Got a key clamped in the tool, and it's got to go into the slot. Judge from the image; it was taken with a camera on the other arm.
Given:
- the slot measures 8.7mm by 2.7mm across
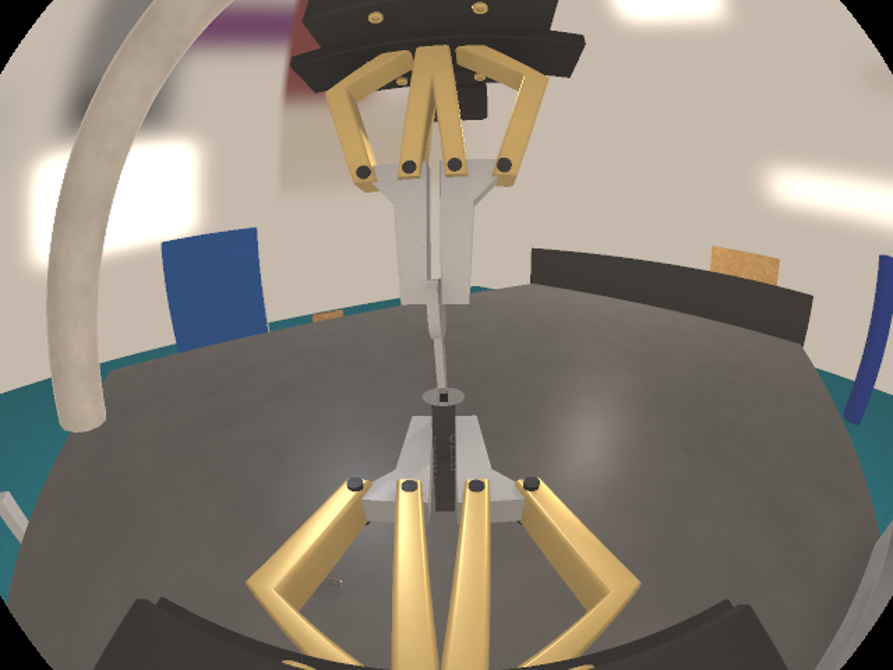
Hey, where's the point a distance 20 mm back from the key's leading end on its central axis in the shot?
(438, 334)
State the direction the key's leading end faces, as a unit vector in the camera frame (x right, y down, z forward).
[0.07, 0.98, 0.18]
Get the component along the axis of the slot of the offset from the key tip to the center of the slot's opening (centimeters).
0.2
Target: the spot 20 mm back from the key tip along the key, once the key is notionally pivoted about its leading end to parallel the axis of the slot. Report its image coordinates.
(442, 335)
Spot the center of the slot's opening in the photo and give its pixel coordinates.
(443, 396)
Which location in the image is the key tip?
(443, 392)
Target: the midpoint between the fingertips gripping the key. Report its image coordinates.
(436, 303)
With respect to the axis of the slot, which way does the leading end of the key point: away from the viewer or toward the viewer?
Toward
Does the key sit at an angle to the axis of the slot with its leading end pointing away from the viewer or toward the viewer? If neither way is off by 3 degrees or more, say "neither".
Toward
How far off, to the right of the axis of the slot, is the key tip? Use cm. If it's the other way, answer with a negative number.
0.0
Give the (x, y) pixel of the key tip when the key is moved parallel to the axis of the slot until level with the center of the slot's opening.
(443, 396)
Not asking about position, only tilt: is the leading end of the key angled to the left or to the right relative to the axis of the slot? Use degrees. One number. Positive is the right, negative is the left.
4
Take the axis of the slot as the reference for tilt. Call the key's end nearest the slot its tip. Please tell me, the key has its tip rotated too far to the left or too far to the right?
Too far to the right.
